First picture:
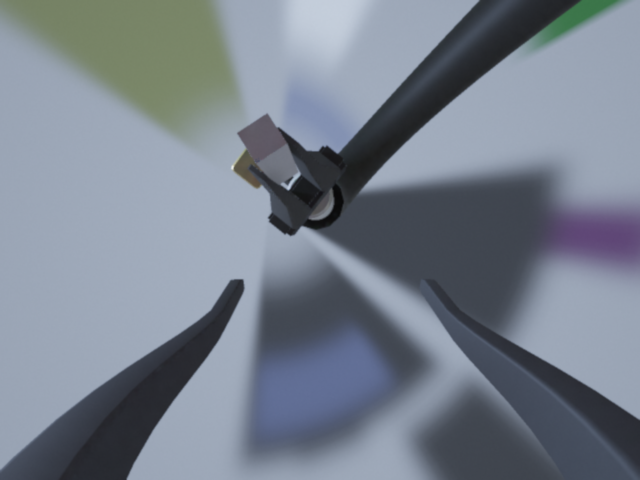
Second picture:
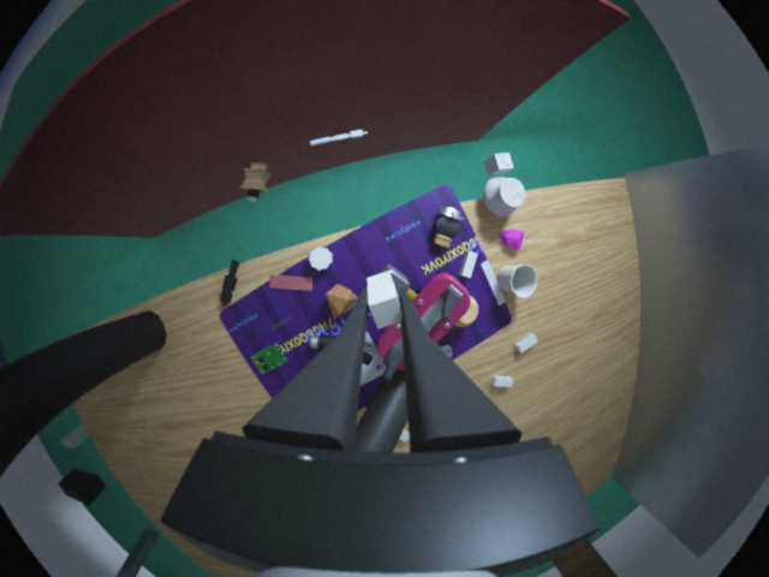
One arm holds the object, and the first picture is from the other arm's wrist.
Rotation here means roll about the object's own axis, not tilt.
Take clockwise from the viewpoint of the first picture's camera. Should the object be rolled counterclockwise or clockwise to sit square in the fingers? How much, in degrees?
19° counterclockwise
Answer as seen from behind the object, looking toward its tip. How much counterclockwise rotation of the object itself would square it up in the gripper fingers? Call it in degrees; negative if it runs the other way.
-19
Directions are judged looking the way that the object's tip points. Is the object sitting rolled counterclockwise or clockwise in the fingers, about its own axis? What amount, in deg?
19° counterclockwise
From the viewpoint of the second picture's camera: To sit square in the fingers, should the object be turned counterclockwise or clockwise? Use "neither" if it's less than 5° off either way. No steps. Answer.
Clockwise
